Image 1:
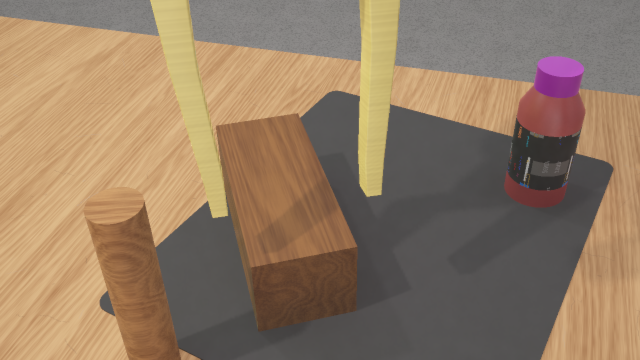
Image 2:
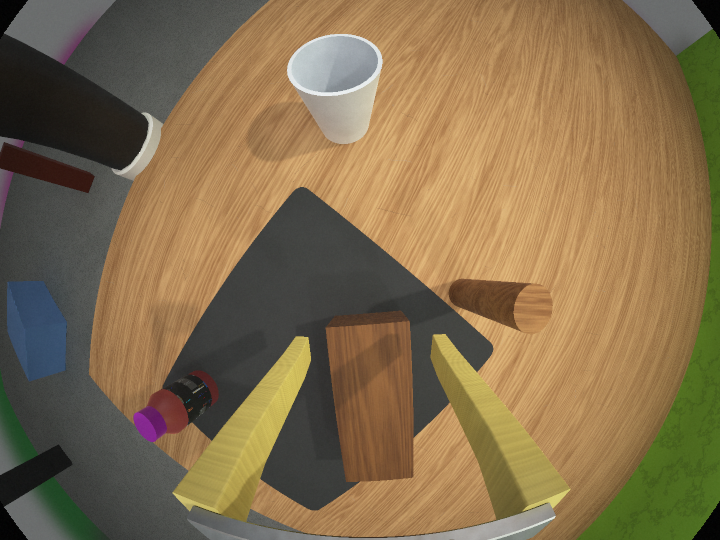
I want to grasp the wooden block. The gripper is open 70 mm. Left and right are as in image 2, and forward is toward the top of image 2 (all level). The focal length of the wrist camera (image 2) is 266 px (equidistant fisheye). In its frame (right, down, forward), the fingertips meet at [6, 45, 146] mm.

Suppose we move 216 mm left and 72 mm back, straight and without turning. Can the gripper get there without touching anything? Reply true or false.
false
